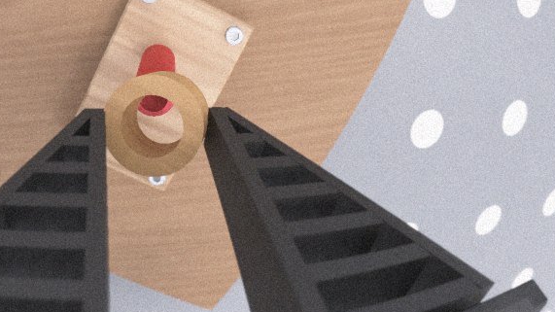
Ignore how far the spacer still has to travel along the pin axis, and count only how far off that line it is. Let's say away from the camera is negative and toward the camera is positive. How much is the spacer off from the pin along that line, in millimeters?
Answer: -3.2 mm
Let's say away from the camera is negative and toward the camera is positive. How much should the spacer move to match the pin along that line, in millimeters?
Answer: +3.2 mm
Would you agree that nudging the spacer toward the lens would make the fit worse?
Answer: No
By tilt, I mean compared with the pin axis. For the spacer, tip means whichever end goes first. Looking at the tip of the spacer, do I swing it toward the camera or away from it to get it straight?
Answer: Toward
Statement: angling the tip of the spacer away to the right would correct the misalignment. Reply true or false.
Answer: false
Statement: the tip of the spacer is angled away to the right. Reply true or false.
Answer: true
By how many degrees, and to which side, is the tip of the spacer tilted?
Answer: 10° to the right
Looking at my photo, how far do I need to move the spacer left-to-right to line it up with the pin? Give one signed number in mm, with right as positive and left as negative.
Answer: -3.1 mm
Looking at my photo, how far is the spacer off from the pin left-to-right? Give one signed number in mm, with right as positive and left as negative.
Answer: +3.1 mm
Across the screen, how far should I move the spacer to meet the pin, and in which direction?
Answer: 3.1 mm to the left
